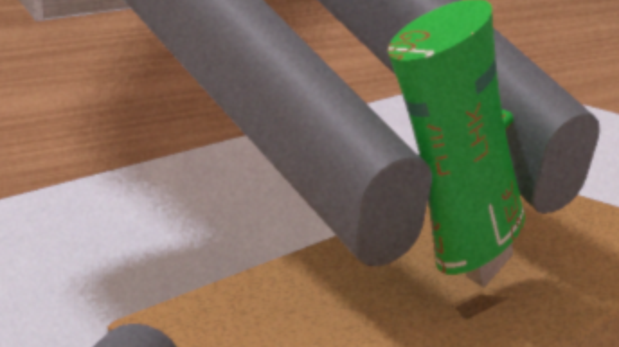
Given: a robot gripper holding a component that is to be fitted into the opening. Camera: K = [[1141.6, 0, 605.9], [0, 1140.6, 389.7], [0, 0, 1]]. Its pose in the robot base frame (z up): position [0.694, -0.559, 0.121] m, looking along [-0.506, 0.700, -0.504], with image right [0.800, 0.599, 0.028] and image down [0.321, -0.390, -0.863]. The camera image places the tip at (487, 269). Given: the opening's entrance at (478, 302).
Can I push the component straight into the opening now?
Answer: No. Tilt the component's top 8° to the right and 8° further from the camera, pivoting on its tip. Turn it 12° clockwise, as seen from its top. Move the component 2 mm to the left and 2 mm nearer to the camera. Then slide it straight in.
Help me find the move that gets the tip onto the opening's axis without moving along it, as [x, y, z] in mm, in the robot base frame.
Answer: [0.2, -2.7, 0.0]
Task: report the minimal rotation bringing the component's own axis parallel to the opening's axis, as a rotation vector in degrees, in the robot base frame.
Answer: [-11, 0, 0]
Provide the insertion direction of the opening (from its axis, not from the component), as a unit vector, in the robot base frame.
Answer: [0.00, 0.00, -1.00]
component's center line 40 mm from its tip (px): (445, 50)
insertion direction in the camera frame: [-0.03, 0.86, 0.50]
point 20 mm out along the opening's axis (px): (475, 194)
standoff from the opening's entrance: 5 mm
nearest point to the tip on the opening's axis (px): (477, 274)
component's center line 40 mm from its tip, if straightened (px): (481, 36)
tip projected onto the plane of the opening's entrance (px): (488, 297)
